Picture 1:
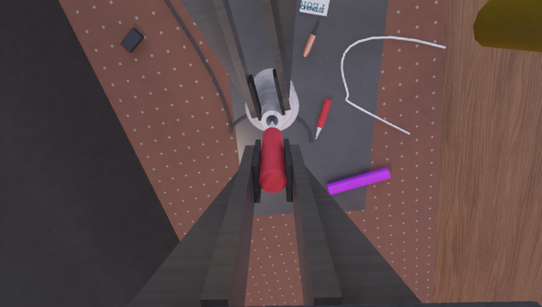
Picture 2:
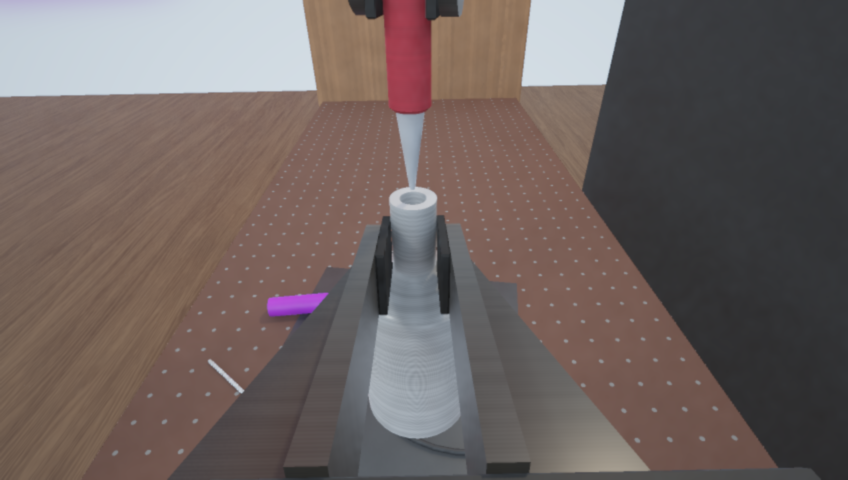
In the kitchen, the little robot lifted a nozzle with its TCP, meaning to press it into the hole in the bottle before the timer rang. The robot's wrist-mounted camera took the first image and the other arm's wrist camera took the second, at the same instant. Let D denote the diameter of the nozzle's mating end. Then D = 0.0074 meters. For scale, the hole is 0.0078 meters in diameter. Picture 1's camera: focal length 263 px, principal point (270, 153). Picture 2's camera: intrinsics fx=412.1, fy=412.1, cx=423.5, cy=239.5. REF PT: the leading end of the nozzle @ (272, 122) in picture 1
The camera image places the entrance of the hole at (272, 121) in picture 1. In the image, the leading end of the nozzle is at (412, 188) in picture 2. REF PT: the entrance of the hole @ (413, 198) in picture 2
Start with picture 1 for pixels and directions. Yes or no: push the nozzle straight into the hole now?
Yes. It's lined up and straight, so push it straight in.
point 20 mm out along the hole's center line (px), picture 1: (272, 132)
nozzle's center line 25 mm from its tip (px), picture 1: (272, 137)
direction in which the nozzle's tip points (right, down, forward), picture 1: [0.00, -0.43, 0.90]
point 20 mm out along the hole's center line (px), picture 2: (411, 129)
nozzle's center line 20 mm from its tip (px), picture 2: (410, 117)
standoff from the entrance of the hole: 3.0 mm
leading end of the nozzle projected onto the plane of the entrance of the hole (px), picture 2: (412, 198)
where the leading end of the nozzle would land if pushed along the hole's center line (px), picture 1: (272, 120)
